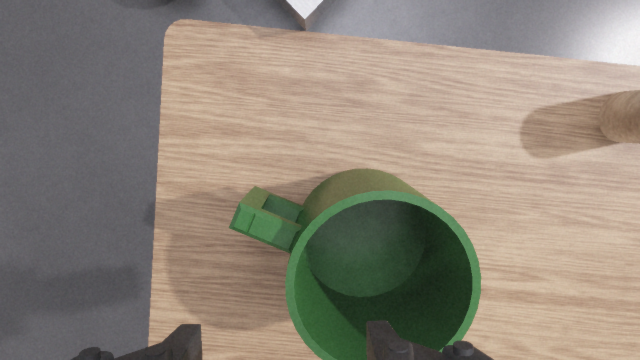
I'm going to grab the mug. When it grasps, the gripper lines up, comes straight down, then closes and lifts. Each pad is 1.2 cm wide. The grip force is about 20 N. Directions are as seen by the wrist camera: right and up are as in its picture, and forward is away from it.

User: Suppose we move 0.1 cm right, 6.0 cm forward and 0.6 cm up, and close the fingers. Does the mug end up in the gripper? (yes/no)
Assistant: yes

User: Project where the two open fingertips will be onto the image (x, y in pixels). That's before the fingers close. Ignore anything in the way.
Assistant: (243, 276) and (355, 274)

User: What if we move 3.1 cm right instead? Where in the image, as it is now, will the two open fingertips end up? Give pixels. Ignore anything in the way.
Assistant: (312, 344) and (476, 341)

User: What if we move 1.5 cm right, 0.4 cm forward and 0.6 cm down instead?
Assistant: (258, 359) and (417, 356)

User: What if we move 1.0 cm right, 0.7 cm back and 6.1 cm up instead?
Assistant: (234, 121) and (407, 118)

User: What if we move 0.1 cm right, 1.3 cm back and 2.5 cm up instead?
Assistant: (194, 264) and (377, 261)

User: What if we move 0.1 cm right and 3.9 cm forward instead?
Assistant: (231, 305) and (357, 303)

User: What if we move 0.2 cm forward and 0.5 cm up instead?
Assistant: (202, 323) and (364, 320)
